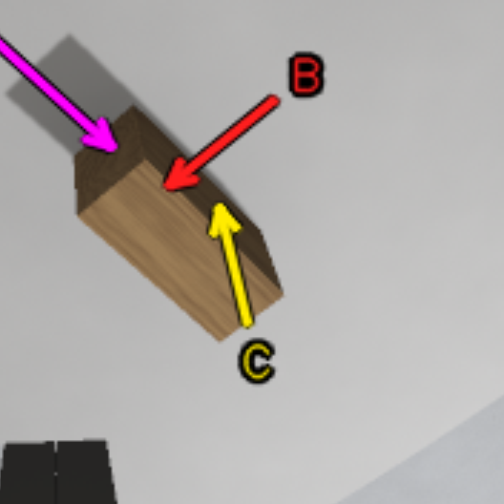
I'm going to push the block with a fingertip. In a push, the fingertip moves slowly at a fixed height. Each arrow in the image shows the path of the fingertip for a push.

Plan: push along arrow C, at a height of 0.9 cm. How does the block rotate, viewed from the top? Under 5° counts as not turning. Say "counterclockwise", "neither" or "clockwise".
counterclockwise
